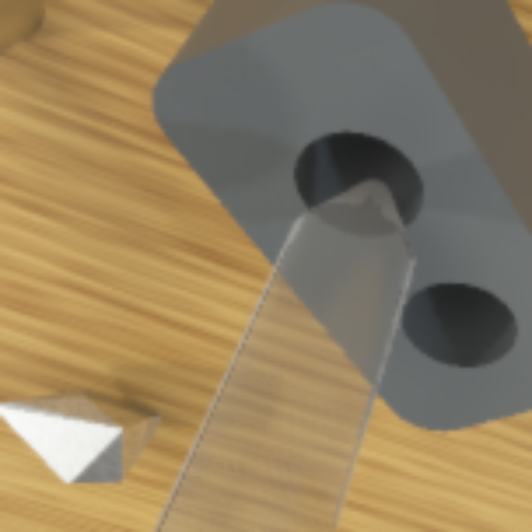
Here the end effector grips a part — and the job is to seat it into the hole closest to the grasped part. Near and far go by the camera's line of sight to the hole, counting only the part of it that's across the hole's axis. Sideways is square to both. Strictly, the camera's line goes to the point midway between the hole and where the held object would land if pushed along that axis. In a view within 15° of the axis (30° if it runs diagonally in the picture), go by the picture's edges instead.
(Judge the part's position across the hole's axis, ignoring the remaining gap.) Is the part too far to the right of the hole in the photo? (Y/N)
Y
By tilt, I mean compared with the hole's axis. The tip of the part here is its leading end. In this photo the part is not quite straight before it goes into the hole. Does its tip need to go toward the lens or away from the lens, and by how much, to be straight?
Toward the lens, 3°
